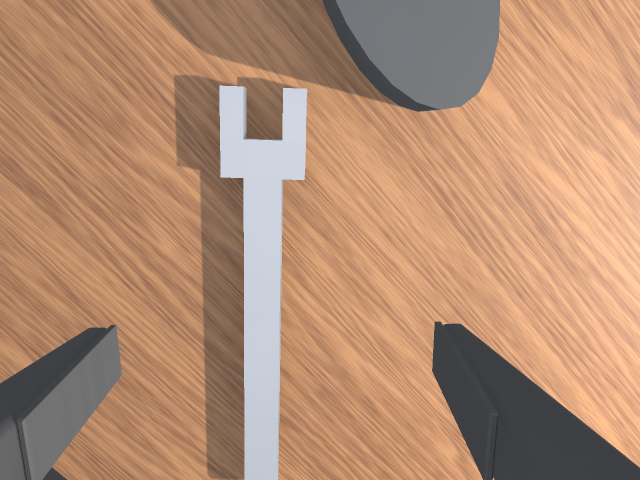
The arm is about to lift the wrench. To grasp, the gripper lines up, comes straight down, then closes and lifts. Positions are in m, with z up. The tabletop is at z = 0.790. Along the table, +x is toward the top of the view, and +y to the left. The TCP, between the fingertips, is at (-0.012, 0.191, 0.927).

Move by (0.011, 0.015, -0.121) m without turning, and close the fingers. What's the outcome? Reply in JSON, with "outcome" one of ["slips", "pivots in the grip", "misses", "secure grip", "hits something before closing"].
{"outcome": "misses"}
